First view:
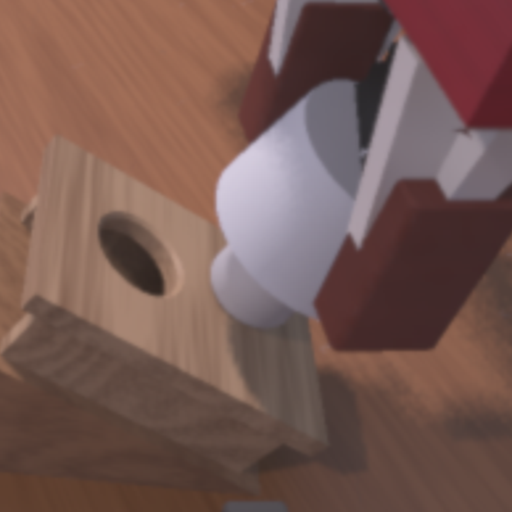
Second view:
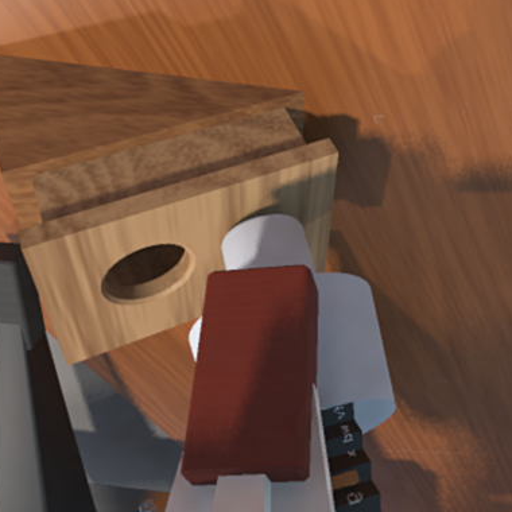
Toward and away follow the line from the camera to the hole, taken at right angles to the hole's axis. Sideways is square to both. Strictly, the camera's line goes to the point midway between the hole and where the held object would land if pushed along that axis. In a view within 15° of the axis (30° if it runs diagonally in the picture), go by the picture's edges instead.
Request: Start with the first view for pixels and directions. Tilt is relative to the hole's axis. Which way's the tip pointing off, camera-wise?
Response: Away from the camera.

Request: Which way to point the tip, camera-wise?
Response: Toward the camera.

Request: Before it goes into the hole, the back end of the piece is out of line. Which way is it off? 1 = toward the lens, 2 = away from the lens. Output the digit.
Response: 1

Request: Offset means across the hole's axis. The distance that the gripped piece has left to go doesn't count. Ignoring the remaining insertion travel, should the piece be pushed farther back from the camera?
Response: No.

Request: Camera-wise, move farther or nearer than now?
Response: Nearer

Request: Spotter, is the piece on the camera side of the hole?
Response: No

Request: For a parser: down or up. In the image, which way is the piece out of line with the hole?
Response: down
